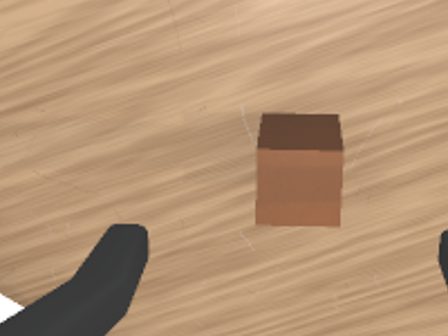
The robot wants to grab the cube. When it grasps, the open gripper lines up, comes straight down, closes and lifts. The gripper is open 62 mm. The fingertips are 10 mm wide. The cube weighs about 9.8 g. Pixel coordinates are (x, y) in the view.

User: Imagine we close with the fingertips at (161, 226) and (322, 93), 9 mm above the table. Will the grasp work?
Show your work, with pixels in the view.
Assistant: Way in: clear.
The fingers overlap it by 13 mm from their tips.
They meet a corner or a slope.
That's too steep for friction to hold.
Answer: No
